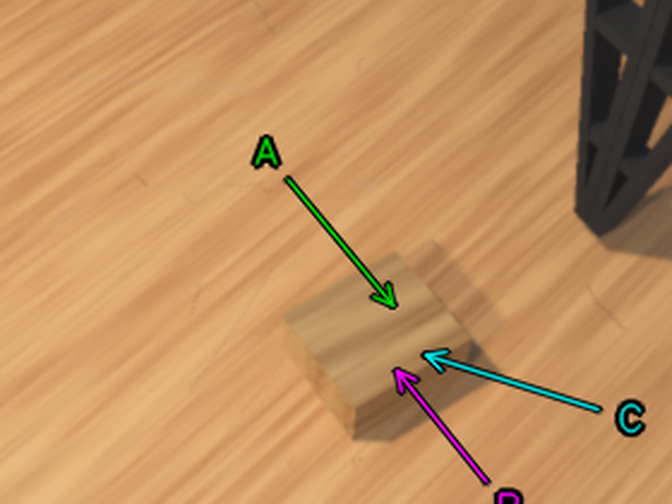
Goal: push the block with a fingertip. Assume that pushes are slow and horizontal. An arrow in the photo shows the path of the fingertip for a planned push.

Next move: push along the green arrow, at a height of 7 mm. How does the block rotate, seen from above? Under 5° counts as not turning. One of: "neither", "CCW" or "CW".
CW

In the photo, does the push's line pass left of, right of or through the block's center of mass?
Right of it

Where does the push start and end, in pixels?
From (288, 179) to (392, 305)
